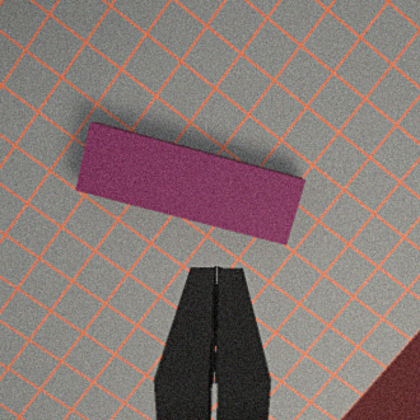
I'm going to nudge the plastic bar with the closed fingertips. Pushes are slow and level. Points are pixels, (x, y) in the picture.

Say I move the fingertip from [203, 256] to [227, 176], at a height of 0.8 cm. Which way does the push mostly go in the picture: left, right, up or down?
up

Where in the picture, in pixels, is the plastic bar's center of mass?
[191, 183]

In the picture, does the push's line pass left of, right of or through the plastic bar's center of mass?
Right of it

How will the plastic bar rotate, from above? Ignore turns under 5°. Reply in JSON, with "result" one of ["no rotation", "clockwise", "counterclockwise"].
{"result": "counterclockwise"}
